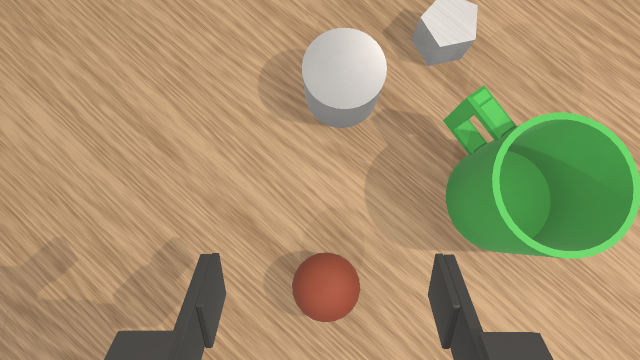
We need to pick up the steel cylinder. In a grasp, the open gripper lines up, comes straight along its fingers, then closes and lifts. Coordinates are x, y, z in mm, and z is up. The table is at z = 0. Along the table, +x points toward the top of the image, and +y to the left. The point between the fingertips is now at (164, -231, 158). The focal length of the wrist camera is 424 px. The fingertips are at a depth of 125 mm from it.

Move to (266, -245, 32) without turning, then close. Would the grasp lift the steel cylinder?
Yes.
